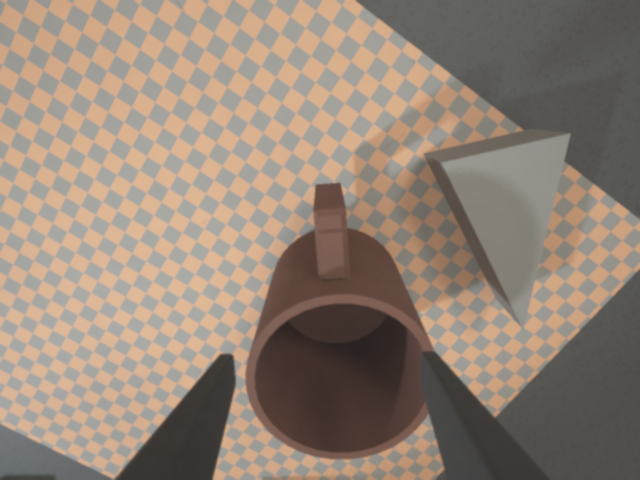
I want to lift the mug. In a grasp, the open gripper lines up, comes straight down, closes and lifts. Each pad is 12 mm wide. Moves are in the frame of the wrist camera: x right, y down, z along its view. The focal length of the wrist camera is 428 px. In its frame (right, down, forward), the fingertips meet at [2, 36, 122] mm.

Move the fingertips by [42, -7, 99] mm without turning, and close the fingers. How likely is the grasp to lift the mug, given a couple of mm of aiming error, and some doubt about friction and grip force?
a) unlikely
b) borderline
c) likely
c

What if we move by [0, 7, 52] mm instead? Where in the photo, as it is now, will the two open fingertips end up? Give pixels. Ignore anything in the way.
[260, 346] and [390, 344]

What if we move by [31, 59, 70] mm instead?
[334, 454] and [452, 452]
